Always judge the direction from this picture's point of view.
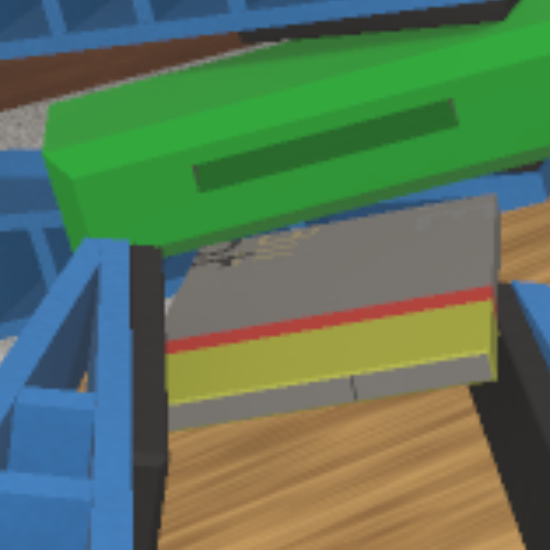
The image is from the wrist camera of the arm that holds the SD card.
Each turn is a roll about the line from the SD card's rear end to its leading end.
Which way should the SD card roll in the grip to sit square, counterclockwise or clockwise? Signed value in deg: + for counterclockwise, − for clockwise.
-21
